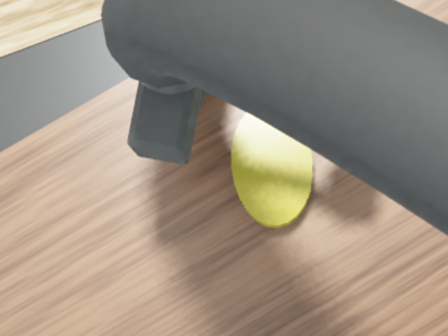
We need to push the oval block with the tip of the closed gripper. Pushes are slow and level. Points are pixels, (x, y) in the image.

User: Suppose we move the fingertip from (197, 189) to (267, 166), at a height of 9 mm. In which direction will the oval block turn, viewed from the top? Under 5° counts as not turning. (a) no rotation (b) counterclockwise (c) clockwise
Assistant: a
